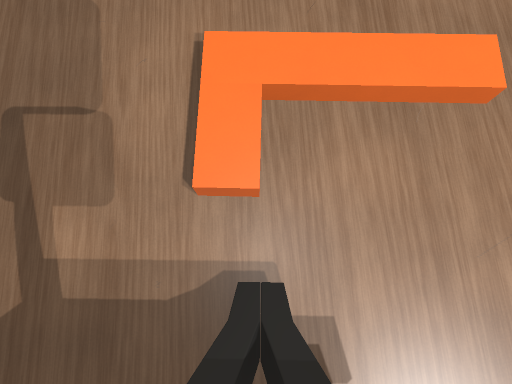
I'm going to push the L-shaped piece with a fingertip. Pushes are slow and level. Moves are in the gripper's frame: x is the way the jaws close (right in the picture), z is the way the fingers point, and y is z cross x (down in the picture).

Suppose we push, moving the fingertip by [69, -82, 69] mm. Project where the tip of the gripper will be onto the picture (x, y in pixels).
[410, 62]

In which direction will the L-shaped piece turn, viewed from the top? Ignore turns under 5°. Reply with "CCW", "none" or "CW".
CCW
